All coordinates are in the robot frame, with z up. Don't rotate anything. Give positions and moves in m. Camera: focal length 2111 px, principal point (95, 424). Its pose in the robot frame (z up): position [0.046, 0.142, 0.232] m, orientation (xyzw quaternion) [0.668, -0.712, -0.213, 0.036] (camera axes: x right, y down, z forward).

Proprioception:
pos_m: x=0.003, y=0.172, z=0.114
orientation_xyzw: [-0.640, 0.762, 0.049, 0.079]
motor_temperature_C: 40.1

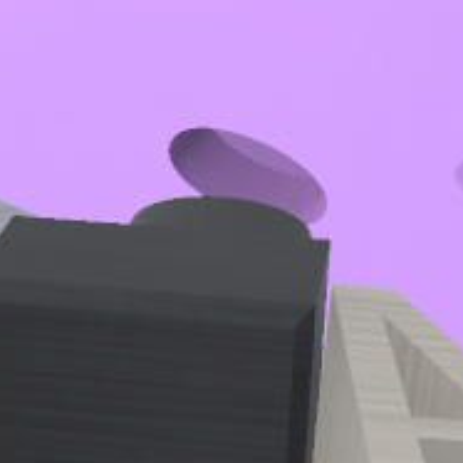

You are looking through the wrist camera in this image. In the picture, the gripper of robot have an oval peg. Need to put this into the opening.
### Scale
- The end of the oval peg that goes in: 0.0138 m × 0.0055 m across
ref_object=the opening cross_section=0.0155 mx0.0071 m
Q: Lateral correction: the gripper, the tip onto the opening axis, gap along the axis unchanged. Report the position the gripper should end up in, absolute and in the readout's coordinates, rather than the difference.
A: x=-0.001, y=0.176, z=0.114
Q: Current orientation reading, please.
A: [-0.640, 0.762, 0.049, 0.079]
